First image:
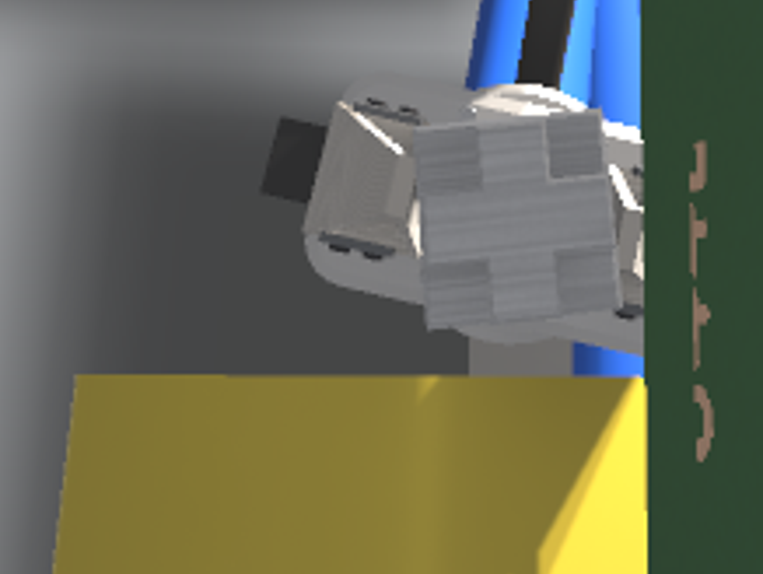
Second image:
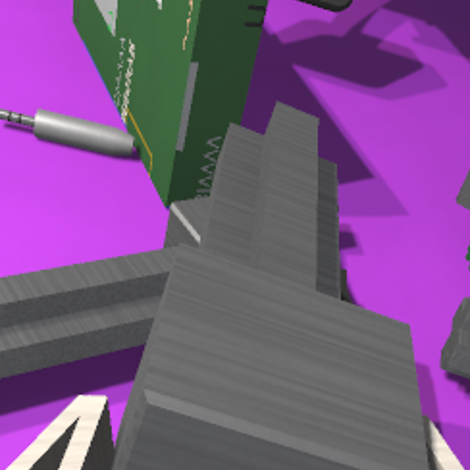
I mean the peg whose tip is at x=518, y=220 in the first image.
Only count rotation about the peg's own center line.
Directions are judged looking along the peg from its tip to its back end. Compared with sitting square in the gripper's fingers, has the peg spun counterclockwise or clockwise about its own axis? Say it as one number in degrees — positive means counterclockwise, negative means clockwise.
18
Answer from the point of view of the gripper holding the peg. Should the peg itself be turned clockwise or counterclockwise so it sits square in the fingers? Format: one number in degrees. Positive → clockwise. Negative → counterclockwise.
-18
